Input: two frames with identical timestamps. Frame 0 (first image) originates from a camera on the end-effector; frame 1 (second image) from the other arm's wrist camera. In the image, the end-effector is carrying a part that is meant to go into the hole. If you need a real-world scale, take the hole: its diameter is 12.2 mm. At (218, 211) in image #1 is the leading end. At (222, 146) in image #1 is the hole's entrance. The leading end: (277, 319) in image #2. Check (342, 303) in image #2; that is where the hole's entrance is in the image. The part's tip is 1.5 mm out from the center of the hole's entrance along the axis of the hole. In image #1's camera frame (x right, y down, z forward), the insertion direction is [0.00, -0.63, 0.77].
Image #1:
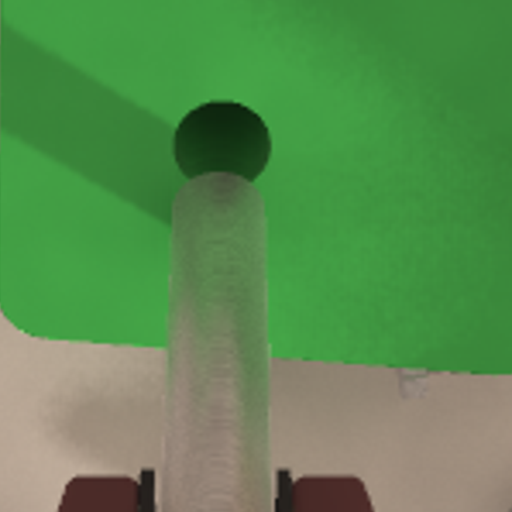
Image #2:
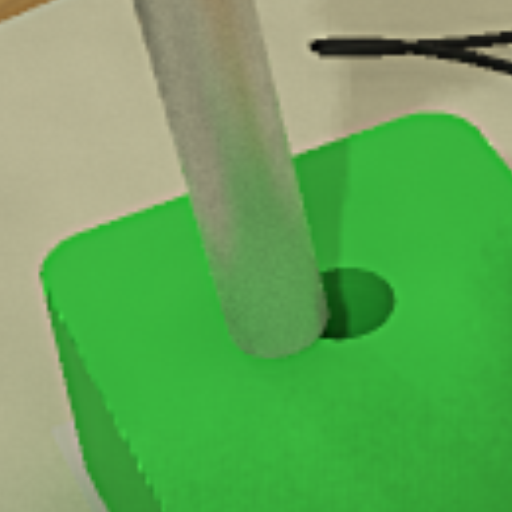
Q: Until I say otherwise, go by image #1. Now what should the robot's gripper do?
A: Tilt the part's tail end 6° closer to the camera, pivoting on its leading end. Move the part 8.2 mm closer to the camera. Then push it straight in.
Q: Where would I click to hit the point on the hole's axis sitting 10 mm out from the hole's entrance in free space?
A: (222, 184)
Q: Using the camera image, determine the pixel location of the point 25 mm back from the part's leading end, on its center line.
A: (217, 334)
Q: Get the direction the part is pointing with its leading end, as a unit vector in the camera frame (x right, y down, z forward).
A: [0.01, -0.70, 0.71]
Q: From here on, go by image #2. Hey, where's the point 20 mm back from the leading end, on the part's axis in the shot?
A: (244, 194)
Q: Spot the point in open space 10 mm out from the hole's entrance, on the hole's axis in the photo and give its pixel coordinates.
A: (336, 239)
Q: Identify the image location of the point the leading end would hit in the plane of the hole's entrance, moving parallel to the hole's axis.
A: (279, 329)
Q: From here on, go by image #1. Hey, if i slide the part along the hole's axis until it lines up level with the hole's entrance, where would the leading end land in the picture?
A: (218, 206)
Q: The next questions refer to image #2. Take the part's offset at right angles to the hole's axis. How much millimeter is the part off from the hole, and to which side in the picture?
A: 7.7 mm to the left
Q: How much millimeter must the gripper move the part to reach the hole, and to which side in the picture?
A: 7.7 mm to the right
